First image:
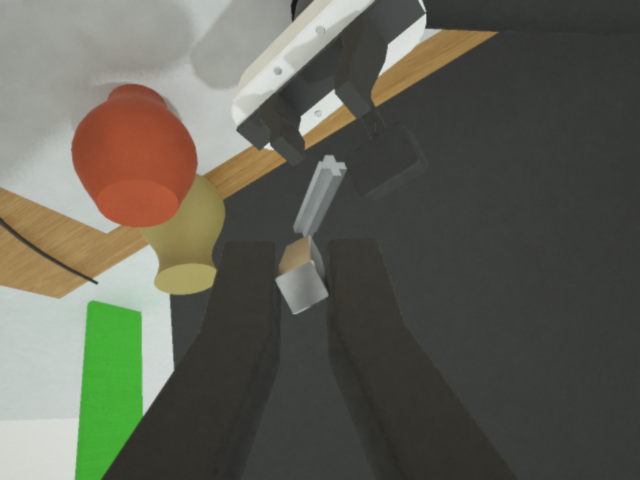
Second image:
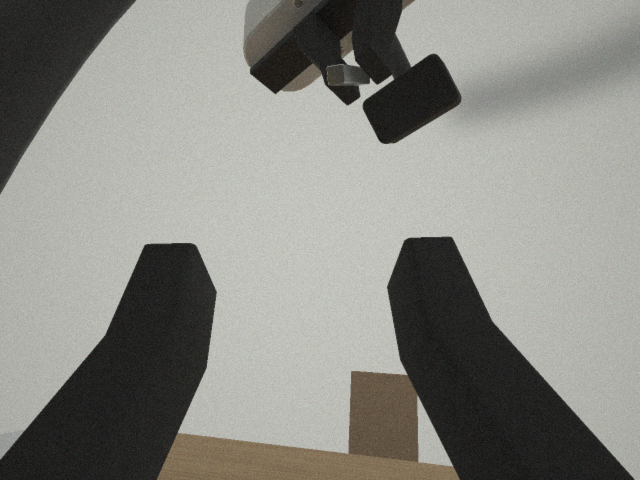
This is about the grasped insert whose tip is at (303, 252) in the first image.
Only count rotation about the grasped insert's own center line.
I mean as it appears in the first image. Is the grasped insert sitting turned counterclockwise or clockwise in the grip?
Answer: counterclockwise
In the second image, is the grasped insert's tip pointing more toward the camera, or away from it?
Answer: toward
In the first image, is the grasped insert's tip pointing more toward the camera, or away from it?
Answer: away
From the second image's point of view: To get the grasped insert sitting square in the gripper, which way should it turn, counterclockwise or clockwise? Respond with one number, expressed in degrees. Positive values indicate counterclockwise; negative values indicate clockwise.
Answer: 26
